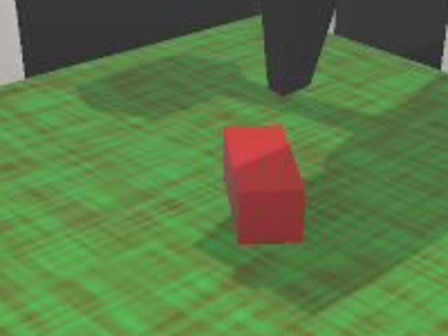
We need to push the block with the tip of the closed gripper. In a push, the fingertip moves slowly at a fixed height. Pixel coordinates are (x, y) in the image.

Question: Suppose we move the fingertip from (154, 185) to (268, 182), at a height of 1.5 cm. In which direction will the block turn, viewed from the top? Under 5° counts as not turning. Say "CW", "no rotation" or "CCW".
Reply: CCW
